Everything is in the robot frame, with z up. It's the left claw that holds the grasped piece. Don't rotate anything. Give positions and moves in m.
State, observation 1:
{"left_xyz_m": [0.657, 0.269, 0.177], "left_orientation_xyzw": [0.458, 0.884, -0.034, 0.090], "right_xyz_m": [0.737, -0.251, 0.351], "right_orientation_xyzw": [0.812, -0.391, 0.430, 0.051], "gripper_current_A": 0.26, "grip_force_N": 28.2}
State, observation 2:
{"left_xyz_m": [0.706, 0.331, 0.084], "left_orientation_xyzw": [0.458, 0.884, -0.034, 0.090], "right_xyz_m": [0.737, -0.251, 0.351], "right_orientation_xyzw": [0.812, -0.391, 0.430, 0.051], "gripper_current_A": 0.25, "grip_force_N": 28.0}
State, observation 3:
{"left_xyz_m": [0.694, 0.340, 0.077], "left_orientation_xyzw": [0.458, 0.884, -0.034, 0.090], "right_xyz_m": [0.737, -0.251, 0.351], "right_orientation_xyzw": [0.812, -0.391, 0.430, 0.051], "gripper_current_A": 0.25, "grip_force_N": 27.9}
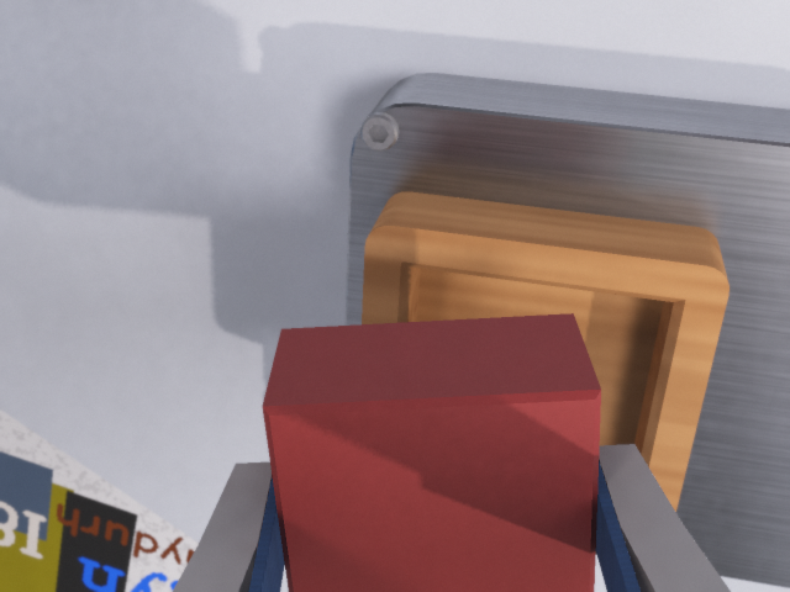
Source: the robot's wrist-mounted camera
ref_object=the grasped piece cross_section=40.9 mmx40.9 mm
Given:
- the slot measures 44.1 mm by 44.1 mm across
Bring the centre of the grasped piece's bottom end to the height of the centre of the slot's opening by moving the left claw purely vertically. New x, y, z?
[0.694, 0.340, 0.049]
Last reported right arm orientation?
[0.812, -0.391, 0.430, 0.051]
